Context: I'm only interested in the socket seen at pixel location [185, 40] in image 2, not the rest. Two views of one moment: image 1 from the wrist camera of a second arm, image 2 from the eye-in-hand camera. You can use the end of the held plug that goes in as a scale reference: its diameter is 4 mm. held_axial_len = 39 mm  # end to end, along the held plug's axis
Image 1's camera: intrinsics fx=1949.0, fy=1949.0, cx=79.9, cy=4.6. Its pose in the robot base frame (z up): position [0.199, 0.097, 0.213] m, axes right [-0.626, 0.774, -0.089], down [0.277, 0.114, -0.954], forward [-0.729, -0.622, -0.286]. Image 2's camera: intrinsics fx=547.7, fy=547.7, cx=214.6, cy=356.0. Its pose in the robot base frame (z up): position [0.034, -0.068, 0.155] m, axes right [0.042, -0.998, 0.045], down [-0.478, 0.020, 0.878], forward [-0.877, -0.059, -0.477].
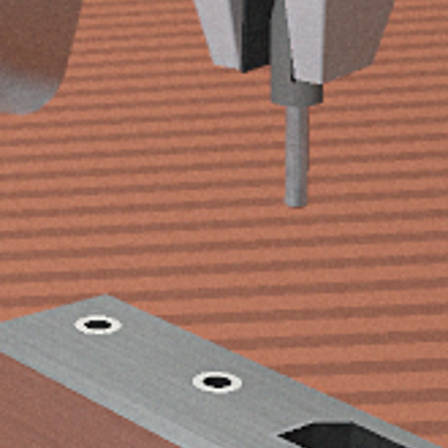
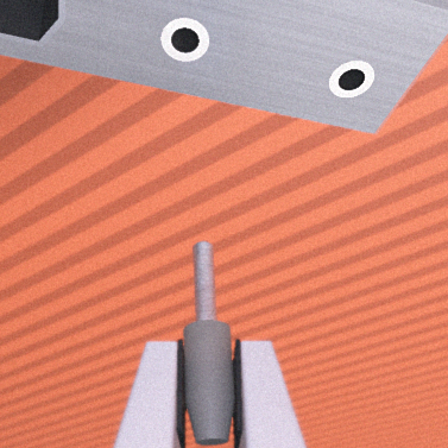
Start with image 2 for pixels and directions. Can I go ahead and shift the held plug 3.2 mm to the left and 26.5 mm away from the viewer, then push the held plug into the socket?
Not yet. That move goes the wrong way. Tilt the held plug's back end 2° to the left, pivoting on its tip. Move the held plug 3.2 mm to the left and 26.5 mm toward the viewer. Then slide it straight in.
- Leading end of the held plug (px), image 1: (296, 206)
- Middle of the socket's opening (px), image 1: (217, 382)
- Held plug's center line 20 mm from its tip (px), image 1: (297, 88)
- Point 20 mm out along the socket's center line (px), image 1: (221, 260)
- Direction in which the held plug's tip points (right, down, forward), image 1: [0.02, 0.98, 0.19]
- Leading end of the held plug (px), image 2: (202, 244)
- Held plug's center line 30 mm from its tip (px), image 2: (209, 393)
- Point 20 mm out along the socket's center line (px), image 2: (183, 137)
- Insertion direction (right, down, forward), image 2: [-0.01, -0.93, 0.36]
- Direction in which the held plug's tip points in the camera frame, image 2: [-0.05, -0.93, 0.36]
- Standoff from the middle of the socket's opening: 21.6 mm
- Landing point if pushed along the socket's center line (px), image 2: (202, 155)
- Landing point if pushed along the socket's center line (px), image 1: (291, 329)
